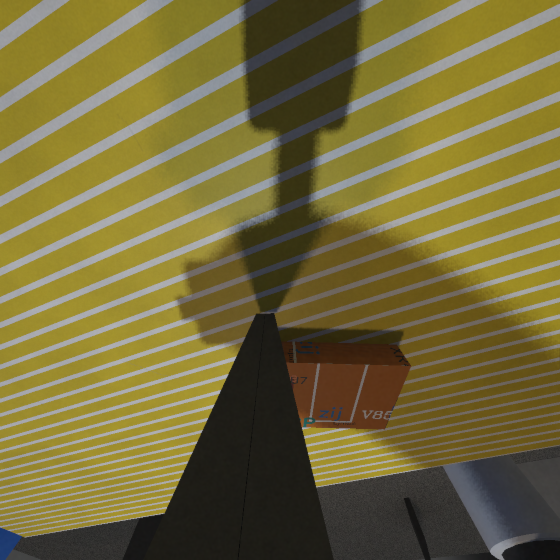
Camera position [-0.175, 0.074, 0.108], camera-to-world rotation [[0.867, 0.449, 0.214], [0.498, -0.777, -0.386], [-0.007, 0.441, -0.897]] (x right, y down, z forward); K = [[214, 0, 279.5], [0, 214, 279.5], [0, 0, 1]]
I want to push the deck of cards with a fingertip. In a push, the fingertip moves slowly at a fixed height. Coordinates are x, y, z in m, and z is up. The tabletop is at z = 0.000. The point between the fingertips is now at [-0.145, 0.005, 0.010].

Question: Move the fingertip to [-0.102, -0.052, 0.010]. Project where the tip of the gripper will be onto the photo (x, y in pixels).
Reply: [281, 403]

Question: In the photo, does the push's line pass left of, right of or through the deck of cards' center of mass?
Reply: Left of it

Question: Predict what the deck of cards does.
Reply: It slides, and turns counterclockwise by about 50° (seen from above).

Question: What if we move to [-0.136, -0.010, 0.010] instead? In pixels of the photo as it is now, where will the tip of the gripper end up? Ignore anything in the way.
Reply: [266, 346]

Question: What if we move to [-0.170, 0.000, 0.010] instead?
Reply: [222, 309]

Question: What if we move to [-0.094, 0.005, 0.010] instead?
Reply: [340, 356]
